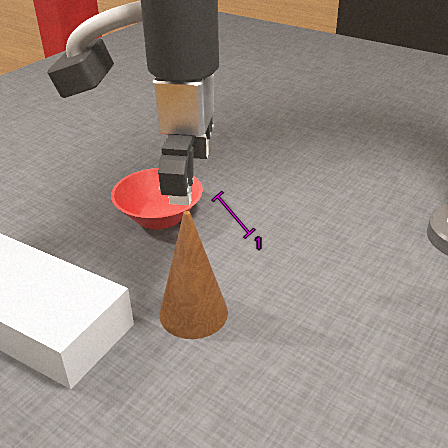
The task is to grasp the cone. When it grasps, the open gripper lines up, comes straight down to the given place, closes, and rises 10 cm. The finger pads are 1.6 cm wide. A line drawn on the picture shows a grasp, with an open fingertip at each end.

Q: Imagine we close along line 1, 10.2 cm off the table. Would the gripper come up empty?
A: Yes.
